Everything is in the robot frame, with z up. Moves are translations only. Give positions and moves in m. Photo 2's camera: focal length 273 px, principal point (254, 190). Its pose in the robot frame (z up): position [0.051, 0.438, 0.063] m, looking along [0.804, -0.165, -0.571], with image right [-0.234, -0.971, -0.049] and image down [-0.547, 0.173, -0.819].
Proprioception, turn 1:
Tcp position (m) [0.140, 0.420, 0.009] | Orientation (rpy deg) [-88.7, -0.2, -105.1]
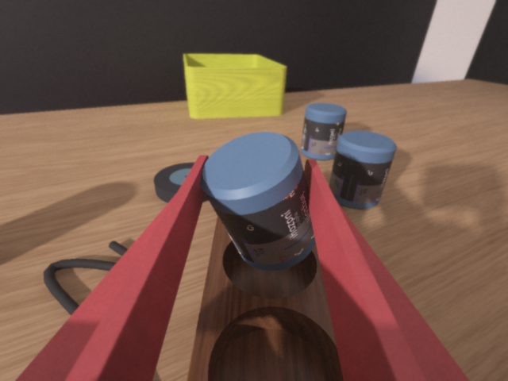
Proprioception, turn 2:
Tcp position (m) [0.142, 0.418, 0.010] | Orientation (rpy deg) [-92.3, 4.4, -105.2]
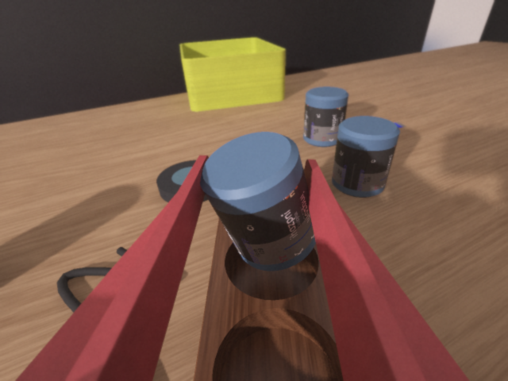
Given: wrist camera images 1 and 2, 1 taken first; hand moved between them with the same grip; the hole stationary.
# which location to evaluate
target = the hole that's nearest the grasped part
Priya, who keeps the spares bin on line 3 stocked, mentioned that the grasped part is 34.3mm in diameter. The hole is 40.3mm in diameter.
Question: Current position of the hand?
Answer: [0.142, 0.418, 0.010]
